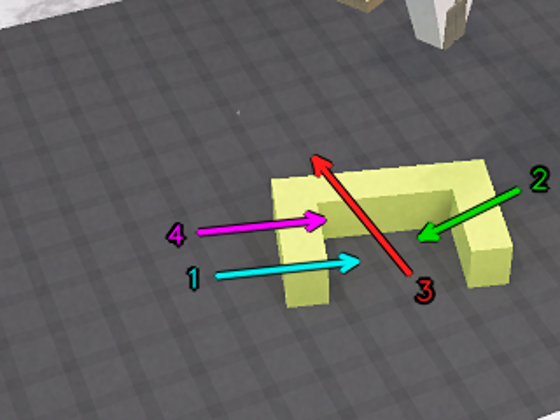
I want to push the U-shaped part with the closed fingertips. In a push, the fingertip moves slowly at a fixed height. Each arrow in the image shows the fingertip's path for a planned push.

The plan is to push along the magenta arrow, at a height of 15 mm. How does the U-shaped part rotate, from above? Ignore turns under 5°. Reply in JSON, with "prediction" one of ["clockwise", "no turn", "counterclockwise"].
{"prediction": "no turn"}
